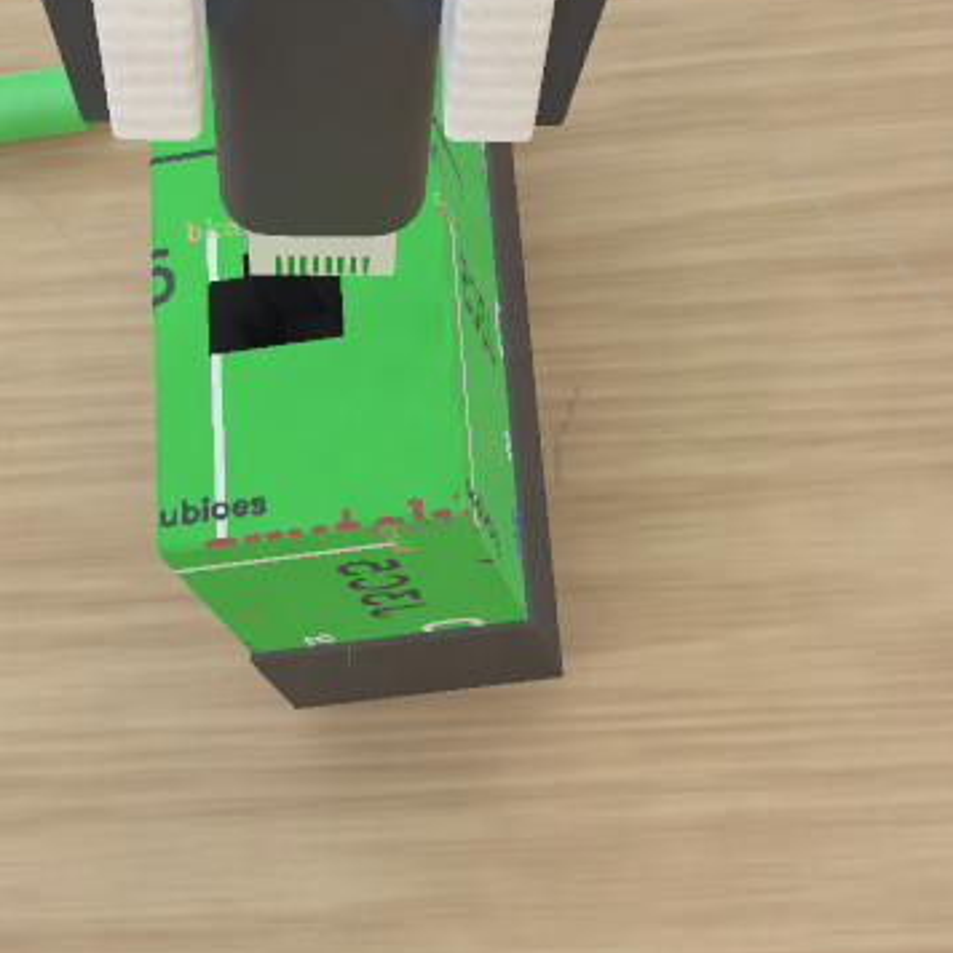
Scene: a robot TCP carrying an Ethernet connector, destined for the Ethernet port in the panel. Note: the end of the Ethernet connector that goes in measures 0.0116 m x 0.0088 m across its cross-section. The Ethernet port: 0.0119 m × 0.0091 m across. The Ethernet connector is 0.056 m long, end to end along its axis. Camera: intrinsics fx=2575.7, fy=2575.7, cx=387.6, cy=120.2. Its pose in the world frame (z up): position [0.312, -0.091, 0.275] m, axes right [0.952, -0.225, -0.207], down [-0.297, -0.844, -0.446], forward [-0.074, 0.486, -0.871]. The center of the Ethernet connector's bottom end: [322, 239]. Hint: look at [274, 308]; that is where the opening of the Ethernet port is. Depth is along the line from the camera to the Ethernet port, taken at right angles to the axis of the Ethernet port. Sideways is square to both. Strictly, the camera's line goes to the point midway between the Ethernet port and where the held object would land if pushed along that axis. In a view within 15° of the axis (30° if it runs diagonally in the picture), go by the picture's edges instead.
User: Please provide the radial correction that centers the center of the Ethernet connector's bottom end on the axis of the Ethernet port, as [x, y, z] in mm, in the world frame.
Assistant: [-6.9, 1.0, 0.0]

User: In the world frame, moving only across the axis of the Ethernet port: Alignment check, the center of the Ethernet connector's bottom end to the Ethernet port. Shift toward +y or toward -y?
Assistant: +y

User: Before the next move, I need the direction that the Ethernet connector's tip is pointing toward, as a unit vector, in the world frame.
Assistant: [-0.23, 0.04, -0.97]

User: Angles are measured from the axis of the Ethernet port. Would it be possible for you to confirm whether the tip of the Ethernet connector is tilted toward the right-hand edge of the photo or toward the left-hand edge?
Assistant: It is tilted toward the left-hand edge.

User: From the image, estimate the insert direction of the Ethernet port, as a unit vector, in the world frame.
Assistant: [0.00, 0.00, -1.00]

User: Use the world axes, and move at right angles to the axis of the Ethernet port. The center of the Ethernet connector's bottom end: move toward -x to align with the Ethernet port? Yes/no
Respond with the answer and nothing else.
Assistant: yes

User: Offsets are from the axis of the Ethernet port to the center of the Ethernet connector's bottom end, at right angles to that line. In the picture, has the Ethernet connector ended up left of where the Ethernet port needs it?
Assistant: No

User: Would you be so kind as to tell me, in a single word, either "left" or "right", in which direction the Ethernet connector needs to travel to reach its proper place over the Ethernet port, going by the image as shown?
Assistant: left
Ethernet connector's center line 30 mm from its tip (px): [323, 61]
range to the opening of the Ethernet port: 22.2 cm
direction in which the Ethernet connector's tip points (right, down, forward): [-0.03, 0.46, 0.89]
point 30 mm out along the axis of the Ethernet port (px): [177, 157]
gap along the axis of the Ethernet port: 11.9 mm
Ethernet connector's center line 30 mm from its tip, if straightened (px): [225, 68]
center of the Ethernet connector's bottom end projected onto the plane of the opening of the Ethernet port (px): [354, 295]
